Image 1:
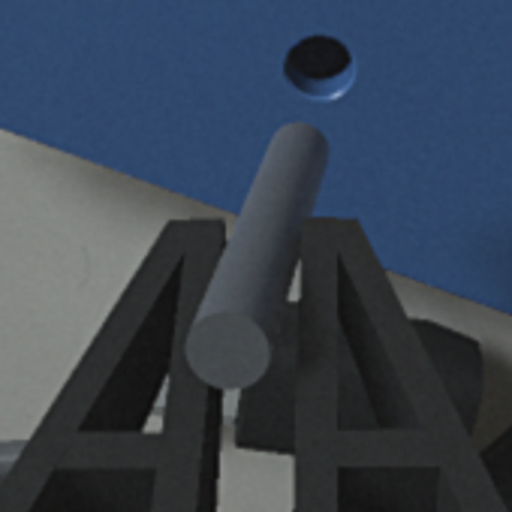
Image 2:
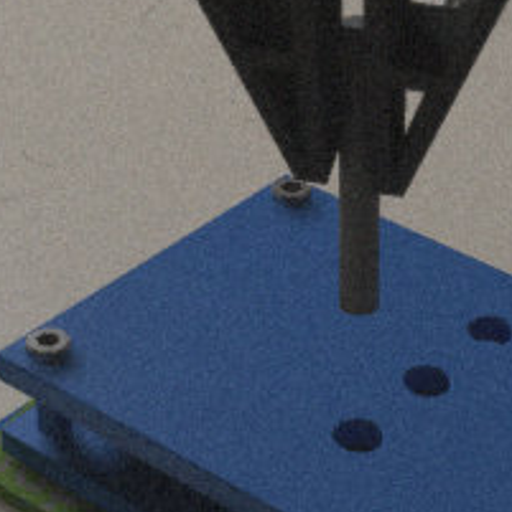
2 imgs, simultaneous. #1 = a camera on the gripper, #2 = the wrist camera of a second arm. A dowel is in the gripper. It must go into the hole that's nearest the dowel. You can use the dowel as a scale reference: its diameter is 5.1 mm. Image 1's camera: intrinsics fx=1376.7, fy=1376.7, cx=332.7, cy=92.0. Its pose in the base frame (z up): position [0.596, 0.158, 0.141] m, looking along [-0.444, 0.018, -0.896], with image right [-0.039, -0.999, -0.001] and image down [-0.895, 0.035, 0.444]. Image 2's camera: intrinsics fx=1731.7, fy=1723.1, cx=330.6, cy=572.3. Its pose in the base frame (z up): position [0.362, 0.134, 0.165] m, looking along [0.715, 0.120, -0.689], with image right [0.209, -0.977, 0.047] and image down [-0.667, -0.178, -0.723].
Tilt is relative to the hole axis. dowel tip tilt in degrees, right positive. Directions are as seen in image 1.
6
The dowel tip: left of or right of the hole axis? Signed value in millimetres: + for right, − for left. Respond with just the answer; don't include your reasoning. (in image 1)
-1.6
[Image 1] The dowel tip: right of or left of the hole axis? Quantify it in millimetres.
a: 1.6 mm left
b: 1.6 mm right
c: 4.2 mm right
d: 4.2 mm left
a
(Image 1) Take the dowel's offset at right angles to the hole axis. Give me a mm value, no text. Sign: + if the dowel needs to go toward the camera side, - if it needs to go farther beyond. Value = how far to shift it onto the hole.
-1.4
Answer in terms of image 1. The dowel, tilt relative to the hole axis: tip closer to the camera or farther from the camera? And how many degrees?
9° farther
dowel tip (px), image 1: [299, 151]
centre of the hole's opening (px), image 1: [320, 68]
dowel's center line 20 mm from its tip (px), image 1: [265, 246]
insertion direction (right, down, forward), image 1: [0.00, -0.44, 0.90]
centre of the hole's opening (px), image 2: [359, 435]
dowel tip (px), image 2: [359, 307]
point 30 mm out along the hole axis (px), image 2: [373, 242]
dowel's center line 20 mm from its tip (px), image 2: [359, 153]
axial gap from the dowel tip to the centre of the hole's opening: 19.3 mm
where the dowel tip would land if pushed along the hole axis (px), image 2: [350, 426]
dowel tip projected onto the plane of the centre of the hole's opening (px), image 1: [304, 54]
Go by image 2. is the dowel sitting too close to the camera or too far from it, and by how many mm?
too far from the camera, 1.7 mm
